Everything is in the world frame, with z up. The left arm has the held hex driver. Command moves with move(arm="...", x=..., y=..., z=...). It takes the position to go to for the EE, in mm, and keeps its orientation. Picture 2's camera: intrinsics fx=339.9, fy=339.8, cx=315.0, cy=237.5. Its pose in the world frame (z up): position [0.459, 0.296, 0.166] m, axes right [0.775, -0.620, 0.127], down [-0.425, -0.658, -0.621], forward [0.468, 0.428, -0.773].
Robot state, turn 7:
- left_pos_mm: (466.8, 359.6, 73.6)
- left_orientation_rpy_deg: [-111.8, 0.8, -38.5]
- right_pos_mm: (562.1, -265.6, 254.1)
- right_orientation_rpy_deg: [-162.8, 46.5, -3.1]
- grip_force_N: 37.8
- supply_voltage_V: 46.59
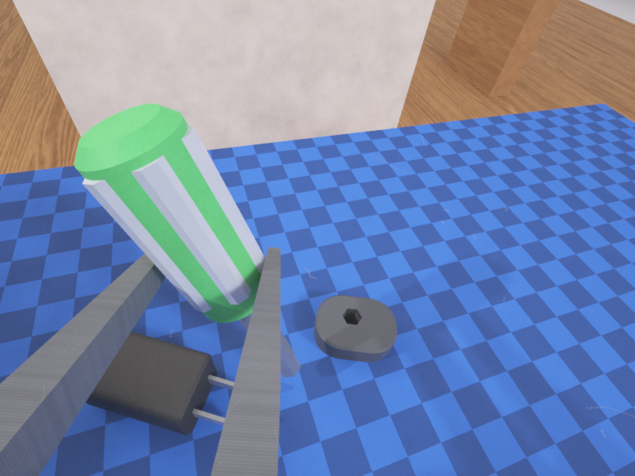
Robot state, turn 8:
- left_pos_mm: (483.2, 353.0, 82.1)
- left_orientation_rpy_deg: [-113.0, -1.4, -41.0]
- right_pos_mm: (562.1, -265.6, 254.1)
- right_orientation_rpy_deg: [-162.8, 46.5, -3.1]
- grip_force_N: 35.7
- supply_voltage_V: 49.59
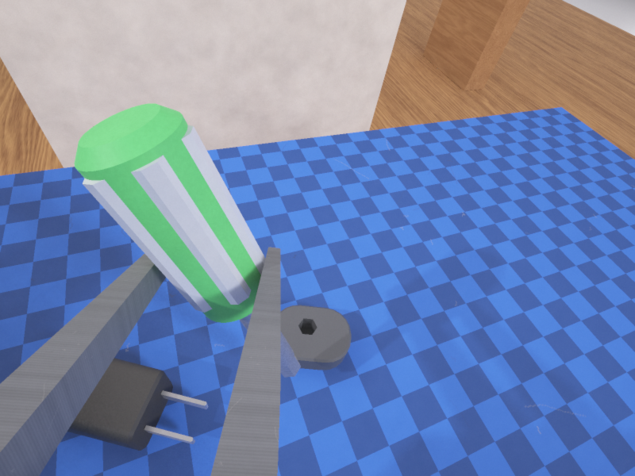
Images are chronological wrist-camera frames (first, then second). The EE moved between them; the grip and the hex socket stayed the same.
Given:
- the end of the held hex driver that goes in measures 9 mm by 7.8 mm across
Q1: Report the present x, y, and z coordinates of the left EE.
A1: (483.2, 353.0, 82.1)
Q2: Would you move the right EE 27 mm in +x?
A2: move(arm="right", x=589.1, y=-265.6, z=254.1)
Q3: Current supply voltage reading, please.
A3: 49.59 V
